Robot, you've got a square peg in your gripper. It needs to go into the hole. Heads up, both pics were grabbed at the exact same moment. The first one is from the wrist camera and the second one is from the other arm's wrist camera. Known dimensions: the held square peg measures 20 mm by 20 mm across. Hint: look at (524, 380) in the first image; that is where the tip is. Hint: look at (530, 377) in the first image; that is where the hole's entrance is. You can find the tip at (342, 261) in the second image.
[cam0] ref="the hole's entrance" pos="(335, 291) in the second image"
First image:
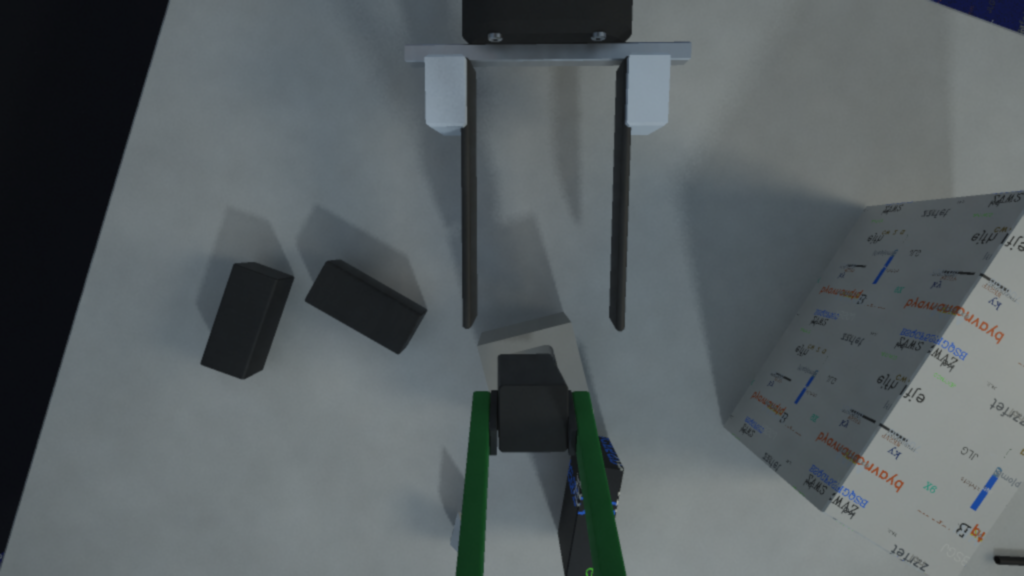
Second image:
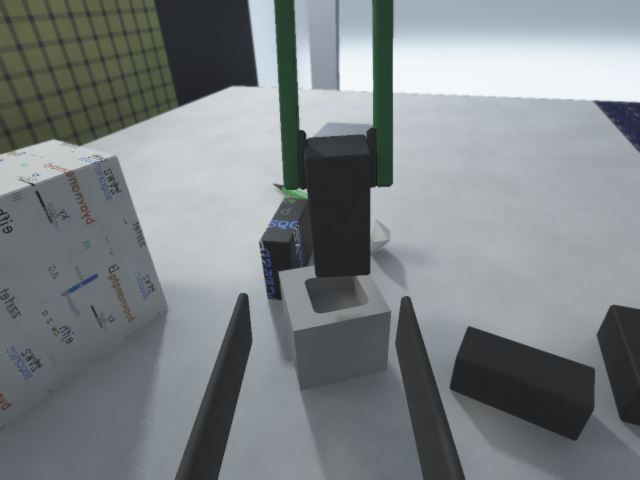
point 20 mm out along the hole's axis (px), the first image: (532, 390)
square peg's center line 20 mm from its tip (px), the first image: (528, 395)
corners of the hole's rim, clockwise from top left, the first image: (495, 357), (551, 343), (565, 398), (510, 412)
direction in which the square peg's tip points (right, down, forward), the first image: [-0.03, -0.07, 1.00]
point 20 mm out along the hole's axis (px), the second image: (334, 250)
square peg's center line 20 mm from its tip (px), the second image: (339, 214)
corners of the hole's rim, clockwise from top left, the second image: (303, 279), (353, 270), (370, 303), (315, 314)
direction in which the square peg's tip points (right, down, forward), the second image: [0.06, 0.84, 0.54]
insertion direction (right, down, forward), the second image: [0.03, 0.84, 0.54]
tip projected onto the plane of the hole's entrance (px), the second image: (342, 295)
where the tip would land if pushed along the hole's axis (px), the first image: (523, 370)
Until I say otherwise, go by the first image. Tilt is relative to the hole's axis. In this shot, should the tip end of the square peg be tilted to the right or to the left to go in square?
It should be tilted to the right.
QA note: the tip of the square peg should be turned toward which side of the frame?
Right
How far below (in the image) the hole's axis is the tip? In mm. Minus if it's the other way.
-3.0
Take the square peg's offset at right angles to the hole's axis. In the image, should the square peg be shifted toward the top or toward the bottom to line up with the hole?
Toward the bottom
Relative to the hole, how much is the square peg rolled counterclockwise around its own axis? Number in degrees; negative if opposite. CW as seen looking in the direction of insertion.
-14
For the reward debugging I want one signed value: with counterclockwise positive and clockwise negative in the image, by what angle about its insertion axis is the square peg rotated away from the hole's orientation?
-14°
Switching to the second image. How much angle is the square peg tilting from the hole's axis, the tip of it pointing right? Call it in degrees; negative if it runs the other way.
2
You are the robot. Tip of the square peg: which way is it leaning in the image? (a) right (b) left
a
